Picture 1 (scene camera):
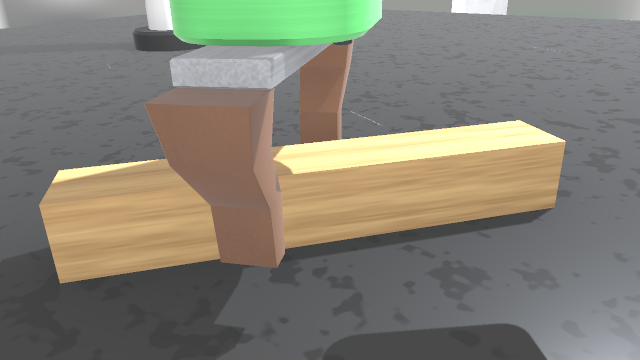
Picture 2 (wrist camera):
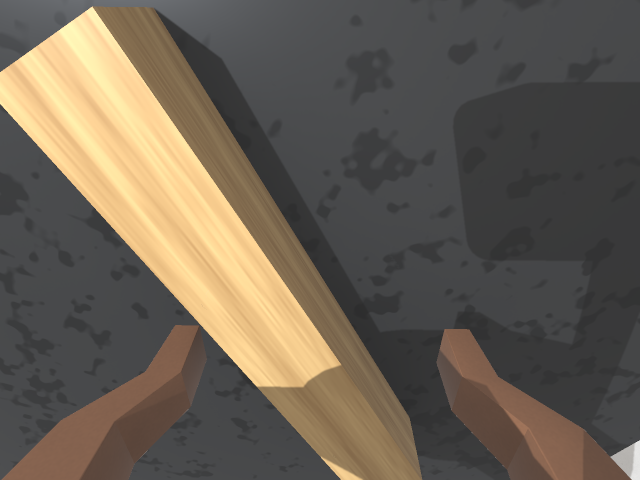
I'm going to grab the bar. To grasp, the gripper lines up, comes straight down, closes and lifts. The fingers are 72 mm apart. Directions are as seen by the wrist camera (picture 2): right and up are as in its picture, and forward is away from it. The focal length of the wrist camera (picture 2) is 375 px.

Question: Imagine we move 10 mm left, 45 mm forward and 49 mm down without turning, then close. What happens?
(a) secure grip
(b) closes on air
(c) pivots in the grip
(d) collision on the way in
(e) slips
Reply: d

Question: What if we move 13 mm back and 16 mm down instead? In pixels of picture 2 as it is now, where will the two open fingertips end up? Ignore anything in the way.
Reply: (188, 414) and (455, 418)

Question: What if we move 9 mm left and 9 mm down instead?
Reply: (174, 374) and (411, 377)

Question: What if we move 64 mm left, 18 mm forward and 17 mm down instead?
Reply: (37, 378) and (241, 381)

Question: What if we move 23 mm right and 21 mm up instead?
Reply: (278, 273) and (515, 276)

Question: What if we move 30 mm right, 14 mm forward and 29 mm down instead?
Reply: (304, 415) and (515, 419)
